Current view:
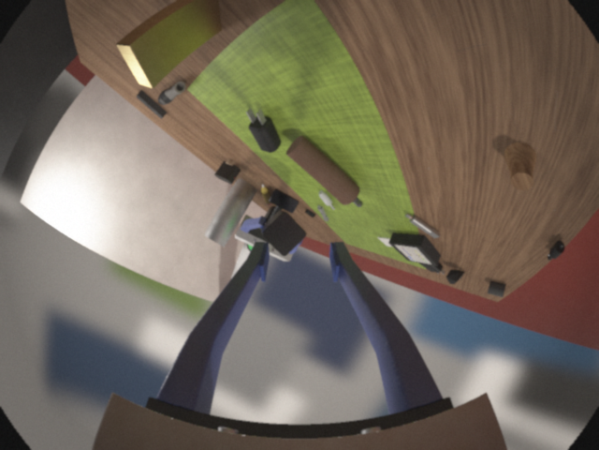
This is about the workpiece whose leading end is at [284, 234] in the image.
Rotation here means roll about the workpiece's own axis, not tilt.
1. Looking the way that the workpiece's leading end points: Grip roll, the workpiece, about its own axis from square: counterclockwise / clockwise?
Counterclockwise

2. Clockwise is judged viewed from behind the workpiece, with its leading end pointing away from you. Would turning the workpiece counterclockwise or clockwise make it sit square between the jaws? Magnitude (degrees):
Clockwise, 19 degrees

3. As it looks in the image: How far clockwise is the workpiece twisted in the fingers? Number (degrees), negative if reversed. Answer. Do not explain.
19
